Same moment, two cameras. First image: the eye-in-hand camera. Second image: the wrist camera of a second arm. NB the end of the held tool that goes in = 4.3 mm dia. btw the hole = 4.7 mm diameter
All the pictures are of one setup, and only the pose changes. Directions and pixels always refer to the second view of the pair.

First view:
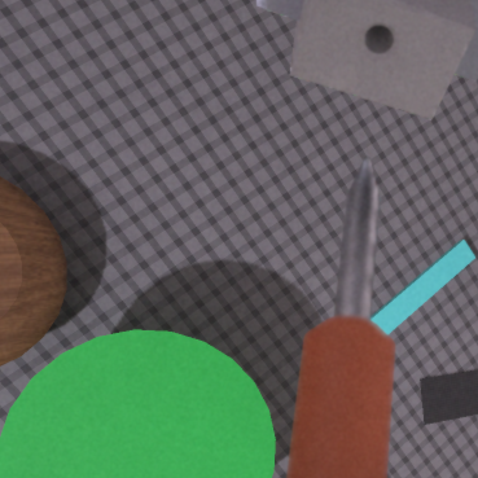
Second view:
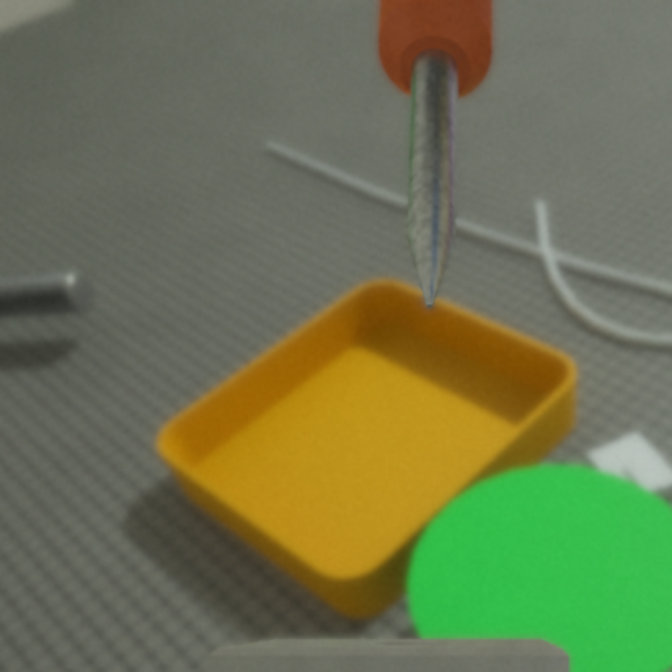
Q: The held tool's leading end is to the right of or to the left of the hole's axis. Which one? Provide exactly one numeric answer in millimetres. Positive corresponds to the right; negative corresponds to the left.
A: 1.6

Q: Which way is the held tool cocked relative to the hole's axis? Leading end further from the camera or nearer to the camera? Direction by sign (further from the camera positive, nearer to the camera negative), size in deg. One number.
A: -12

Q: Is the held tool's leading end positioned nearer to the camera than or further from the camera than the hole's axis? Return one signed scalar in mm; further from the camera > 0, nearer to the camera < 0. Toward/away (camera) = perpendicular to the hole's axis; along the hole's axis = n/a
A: -0.2

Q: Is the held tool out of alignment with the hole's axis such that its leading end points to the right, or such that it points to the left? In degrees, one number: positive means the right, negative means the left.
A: -1

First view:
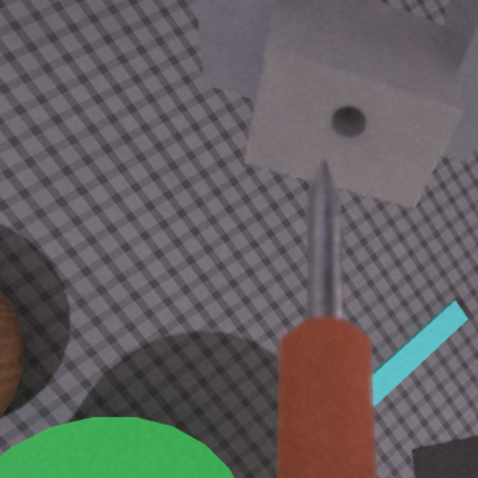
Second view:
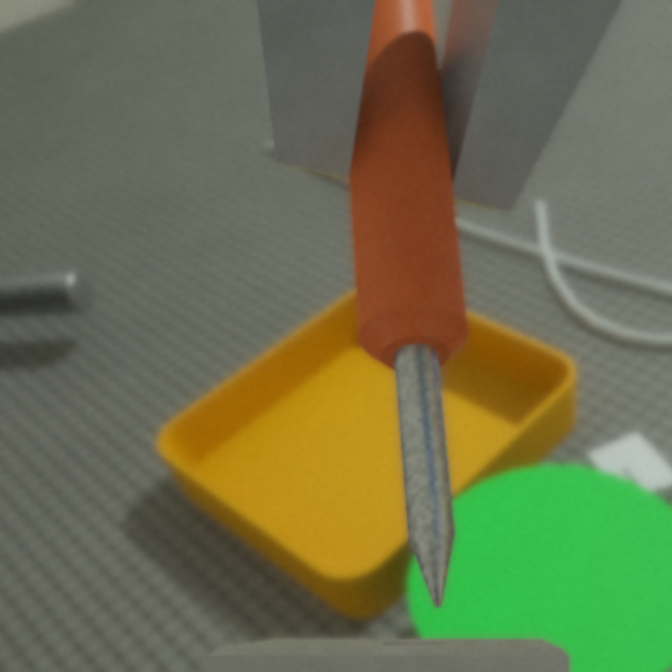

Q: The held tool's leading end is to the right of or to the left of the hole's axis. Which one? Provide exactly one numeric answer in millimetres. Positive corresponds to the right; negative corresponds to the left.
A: 2.5

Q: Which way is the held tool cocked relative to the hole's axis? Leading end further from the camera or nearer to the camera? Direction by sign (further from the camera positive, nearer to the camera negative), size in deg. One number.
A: -13

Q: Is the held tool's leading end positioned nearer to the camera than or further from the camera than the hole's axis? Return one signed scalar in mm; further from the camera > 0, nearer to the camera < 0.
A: 4.0

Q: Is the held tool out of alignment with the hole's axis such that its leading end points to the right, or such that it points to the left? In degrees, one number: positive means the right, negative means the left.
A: 5
